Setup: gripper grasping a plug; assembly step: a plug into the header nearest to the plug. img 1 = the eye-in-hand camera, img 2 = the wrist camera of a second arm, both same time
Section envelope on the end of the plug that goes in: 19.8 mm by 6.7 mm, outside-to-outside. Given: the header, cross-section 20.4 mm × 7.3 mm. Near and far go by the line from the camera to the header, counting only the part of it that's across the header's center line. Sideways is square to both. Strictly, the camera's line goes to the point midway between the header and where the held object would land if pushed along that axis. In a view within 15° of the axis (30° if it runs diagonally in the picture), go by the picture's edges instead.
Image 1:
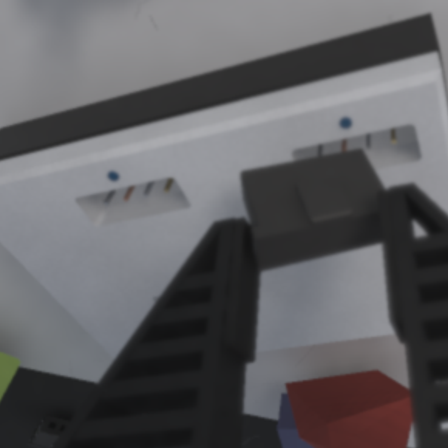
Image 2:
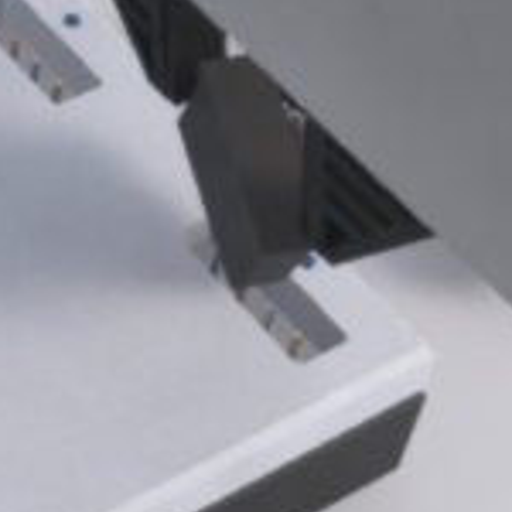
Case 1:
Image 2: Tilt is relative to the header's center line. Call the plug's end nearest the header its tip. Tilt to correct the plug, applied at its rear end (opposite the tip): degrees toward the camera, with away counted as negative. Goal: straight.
-20°
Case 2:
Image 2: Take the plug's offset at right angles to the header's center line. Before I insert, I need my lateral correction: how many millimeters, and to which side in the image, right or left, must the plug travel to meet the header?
5.5 mm, right
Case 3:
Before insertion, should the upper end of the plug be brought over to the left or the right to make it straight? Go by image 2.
left
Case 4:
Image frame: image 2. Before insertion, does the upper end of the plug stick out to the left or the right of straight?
right
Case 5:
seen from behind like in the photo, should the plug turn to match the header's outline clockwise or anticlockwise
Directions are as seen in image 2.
anticlockwise
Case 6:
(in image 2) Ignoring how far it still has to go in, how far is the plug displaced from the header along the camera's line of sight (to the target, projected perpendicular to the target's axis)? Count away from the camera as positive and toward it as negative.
+6.4 mm
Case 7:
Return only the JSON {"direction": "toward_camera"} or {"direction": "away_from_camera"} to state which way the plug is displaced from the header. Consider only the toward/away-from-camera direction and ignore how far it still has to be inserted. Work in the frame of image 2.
{"direction": "away_from_camera"}
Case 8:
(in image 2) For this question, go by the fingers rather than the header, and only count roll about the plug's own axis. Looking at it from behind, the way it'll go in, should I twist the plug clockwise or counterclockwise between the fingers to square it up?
counterclockwise
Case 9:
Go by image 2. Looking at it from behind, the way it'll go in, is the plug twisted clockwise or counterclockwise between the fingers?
clockwise
